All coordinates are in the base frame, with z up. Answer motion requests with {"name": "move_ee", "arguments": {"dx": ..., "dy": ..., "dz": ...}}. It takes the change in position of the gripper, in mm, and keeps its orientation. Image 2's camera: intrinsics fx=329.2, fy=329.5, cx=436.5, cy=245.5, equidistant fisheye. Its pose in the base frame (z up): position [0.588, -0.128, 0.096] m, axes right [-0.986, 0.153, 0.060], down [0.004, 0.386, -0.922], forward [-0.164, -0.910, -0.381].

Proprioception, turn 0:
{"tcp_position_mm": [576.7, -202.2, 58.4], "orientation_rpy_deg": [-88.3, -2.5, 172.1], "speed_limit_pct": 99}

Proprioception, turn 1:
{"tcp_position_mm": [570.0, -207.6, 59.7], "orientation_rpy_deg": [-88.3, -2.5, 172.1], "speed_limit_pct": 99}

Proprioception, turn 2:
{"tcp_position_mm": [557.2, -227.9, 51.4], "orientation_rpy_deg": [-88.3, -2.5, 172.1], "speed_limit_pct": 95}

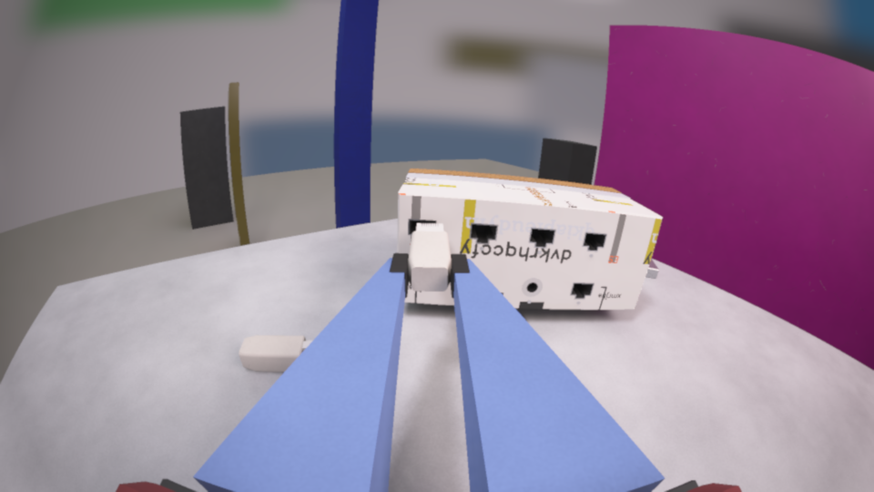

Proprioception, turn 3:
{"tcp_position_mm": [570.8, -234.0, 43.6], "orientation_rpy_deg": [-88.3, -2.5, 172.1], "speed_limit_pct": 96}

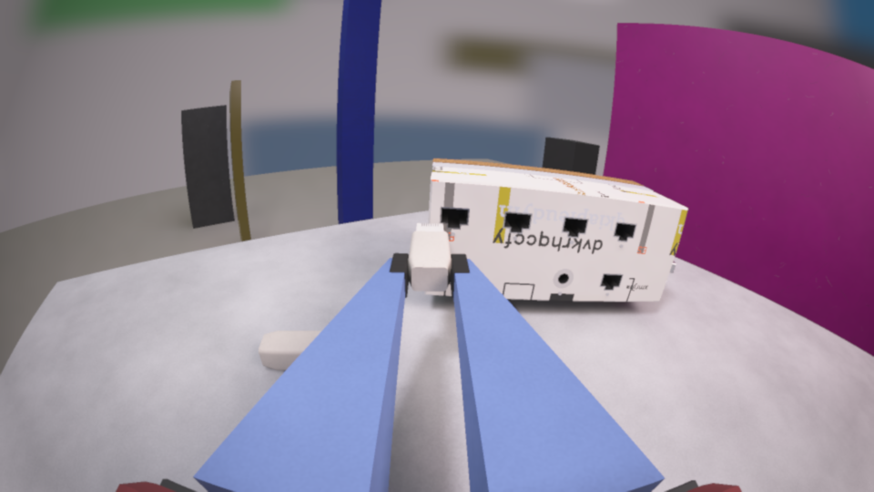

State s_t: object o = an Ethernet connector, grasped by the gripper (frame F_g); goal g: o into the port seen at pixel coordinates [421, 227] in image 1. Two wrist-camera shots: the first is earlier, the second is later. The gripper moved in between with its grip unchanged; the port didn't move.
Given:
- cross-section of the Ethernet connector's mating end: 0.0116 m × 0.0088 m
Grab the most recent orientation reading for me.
[-88.3, -2.5, 172.1]
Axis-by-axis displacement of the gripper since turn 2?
[13.6, -6.1, -7.8]
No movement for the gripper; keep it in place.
{"name": "move_ee", "arguments": {"dx": 0.0, "dy": 0.0, "dz": 0.0}}
